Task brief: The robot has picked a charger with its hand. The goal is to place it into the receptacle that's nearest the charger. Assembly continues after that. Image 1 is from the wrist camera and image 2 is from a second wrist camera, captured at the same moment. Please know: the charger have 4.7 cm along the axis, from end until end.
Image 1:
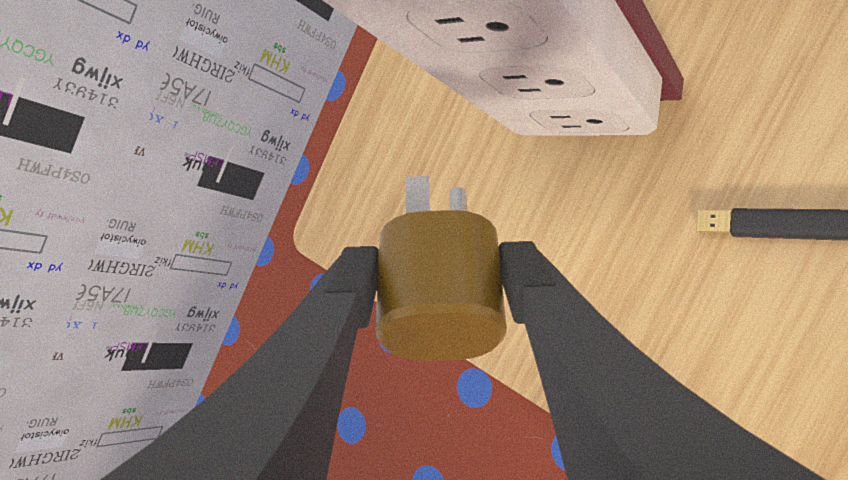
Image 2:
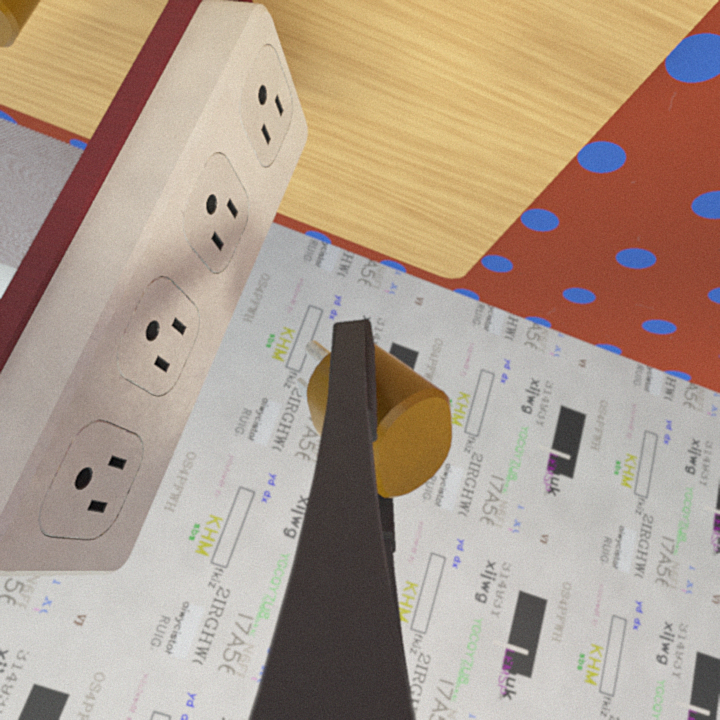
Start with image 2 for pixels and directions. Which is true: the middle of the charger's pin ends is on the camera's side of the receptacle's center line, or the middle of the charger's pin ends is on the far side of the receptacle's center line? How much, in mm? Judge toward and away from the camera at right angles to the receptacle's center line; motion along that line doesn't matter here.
far side, 12.0 mm
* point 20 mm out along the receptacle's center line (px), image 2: (222, 355)
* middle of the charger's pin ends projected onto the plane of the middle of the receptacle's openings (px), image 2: (188, 329)
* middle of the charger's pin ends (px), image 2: (314, 362)
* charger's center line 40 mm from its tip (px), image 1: (440, 314)

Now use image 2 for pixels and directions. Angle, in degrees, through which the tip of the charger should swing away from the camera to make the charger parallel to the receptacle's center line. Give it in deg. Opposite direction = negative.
-30

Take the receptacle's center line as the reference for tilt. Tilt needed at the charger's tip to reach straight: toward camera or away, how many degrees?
Toward, 30°

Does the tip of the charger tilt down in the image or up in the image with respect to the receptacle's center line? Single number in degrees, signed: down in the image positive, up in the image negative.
-17

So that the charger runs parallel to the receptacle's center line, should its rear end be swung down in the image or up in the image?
up
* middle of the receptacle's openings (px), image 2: (162, 338)
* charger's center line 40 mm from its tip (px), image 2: (399, 433)

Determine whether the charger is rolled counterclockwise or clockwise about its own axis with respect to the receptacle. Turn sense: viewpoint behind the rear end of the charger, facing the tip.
clockwise

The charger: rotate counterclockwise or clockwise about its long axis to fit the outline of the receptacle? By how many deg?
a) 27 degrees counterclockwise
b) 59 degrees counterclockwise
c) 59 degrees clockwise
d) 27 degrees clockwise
a
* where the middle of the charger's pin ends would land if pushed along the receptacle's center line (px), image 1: (457, 43)
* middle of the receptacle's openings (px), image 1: (477, 28)
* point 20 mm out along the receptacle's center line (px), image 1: (467, 101)
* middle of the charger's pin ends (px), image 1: (436, 192)

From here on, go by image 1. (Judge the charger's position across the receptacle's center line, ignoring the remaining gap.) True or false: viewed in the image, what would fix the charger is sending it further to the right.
True

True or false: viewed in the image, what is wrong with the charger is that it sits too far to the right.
False
